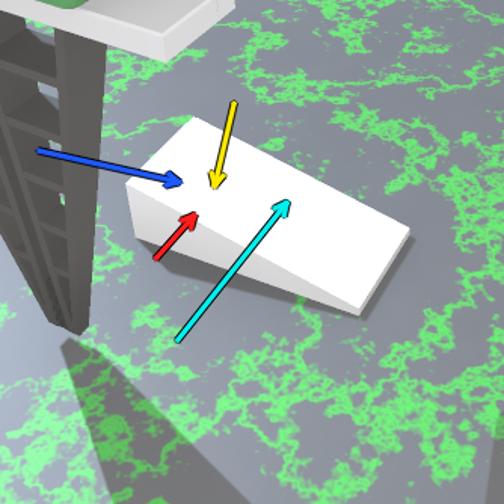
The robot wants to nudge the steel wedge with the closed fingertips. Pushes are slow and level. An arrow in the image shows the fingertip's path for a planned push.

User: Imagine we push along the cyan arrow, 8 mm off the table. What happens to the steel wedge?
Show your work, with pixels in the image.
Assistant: The push goes from [177, 340] to [286, 202].
In the image, it goes mostly up.
The center of mass is at [243, 209].
The push's line passes right of the center of mass.
Pushing up, right of the center of mass, turns it counterclockwise.
Answer: It slides, and turns counterclockwise by about 25° (seen from above).
